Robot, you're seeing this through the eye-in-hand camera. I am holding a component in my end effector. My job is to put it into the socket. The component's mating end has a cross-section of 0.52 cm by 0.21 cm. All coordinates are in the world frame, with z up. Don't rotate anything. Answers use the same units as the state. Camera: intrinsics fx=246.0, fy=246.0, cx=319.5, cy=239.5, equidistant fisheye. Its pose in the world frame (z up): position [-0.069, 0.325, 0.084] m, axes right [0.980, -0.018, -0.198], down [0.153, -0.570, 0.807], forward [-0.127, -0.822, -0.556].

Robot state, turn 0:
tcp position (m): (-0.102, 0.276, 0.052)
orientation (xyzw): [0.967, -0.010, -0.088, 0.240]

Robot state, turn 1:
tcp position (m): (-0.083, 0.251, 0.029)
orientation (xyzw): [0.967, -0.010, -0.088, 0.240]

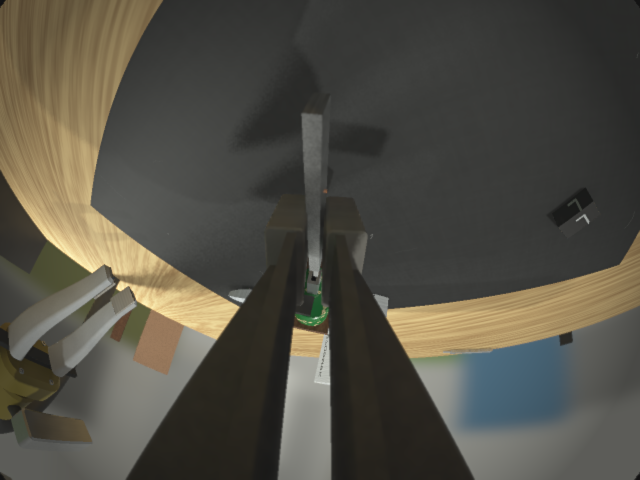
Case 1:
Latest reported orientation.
[0.967, -0.010, -0.088, 0.240]

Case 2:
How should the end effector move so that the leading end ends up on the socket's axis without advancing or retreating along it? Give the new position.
(-0.084, 0.251, 0.028)

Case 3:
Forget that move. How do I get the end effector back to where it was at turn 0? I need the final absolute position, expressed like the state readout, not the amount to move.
(-0.102, 0.276, 0.052)
